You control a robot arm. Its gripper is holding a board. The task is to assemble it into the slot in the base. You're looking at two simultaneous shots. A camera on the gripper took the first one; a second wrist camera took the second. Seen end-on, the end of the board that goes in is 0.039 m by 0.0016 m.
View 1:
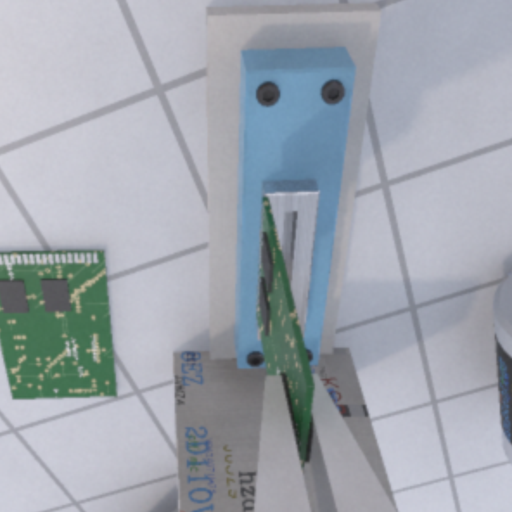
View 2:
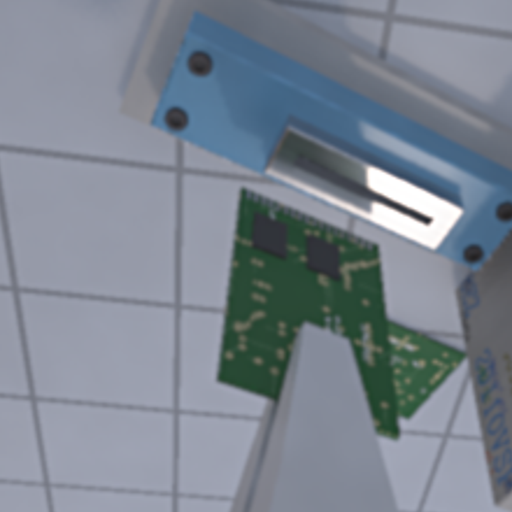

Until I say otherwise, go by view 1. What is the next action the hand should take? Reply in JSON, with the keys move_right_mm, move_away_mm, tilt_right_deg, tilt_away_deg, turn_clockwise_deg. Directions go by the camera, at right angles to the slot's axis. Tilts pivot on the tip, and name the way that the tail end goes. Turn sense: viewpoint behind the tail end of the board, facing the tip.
{"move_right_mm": 5.8, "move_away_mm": 13.1, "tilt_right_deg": 0, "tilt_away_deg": -1, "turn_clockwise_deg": 0}
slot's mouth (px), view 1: (286, 272)
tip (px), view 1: (261, 259)
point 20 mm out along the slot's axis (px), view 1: (296, 317)
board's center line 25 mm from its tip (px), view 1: (274, 320)
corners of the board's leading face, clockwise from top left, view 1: (262, 196), (268, 196), (261, 313), (256, 313)
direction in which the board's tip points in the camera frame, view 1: [-0.08, -0.69, 0.72]
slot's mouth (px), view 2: (366, 192)
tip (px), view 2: (311, 218)
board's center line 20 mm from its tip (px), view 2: (311, 265)
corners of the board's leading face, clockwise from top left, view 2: (242, 186), (378, 244), (375, 248), (239, 191)
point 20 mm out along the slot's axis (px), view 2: (368, 236)
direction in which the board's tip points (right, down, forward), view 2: [-0.04, -0.66, 0.75]
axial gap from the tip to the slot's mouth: 8.8 mm
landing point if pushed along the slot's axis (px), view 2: (312, 199)
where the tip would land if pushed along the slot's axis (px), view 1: (258, 240)
